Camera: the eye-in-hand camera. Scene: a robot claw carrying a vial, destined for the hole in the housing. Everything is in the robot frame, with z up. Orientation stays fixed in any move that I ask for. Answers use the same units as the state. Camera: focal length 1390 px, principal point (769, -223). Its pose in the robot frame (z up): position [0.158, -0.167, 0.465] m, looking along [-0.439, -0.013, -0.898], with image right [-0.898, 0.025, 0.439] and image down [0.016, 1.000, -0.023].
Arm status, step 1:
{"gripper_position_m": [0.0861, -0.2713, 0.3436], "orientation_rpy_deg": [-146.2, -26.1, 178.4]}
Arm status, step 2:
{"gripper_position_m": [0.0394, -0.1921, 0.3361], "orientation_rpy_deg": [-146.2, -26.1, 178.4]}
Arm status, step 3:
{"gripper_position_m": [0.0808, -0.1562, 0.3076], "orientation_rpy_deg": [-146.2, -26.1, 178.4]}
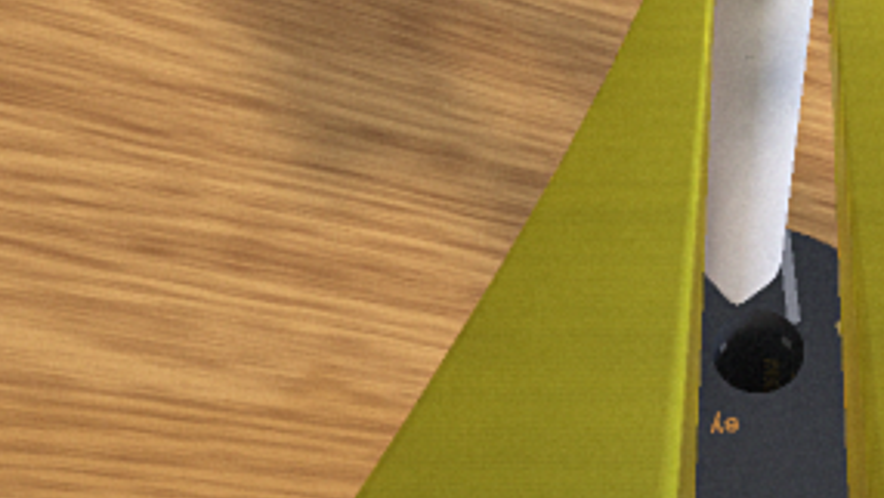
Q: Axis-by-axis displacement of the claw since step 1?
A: [-0.0053, 0.1151, -0.0360]
